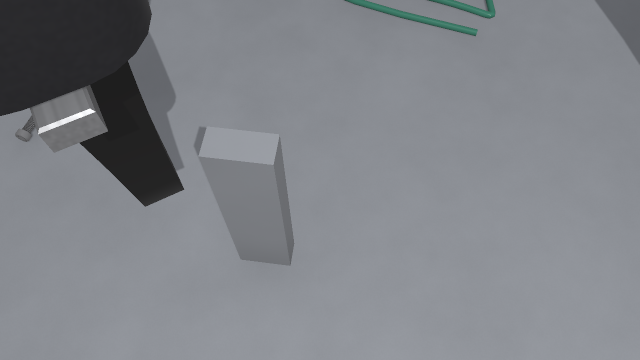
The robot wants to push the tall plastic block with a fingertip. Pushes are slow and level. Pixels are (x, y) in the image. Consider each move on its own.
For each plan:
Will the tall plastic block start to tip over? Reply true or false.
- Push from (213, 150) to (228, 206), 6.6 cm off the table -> true
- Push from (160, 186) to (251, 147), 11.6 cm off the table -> true
